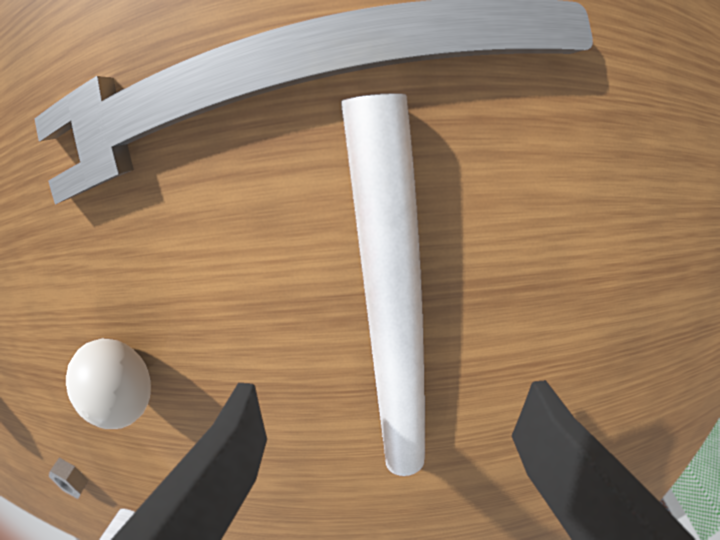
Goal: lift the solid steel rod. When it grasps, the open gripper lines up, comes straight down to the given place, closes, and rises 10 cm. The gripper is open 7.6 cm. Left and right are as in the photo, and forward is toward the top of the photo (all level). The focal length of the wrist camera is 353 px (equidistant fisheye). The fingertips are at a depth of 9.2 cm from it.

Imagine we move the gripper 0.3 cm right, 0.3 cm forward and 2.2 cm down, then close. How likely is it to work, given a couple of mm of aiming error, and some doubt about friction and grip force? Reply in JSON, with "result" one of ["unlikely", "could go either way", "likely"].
{"result": "unlikely"}

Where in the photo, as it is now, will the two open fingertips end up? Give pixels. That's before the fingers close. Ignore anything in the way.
[285, 362] and [510, 361]

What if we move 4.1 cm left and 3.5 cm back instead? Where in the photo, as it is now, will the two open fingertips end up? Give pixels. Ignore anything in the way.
[175, 464] and [379, 485]

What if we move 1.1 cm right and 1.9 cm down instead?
[306, 375] and [529, 370]

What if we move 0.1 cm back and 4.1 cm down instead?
[287, 339] and [483, 340]

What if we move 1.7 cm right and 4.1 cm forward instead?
[308, 286] and [609, 287]
